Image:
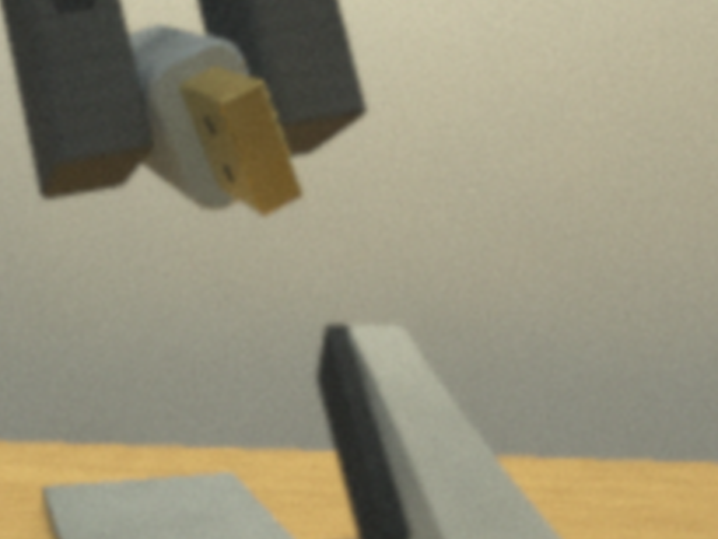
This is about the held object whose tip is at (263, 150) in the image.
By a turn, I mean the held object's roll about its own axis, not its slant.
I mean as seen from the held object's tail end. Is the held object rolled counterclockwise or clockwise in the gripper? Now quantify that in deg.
clockwise, 17°
